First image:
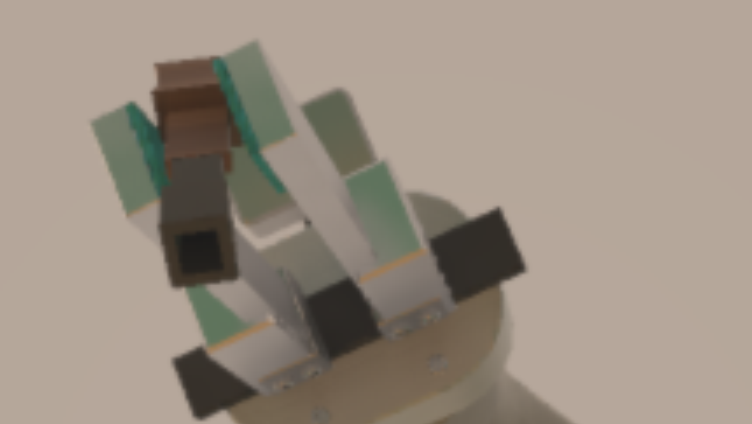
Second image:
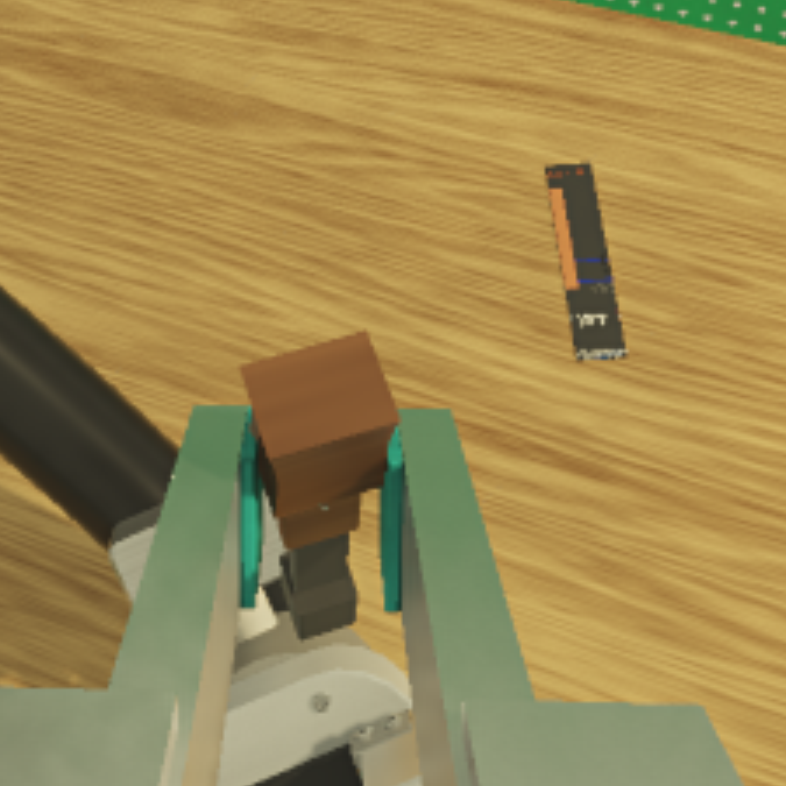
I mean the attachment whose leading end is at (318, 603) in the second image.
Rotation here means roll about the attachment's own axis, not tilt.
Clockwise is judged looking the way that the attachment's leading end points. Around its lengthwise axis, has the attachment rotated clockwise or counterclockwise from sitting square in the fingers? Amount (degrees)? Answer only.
18 deg counterclockwise
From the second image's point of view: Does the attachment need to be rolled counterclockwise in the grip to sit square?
no
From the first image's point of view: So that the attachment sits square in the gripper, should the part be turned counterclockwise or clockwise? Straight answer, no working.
counterclockwise
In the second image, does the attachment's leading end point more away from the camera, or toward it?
away
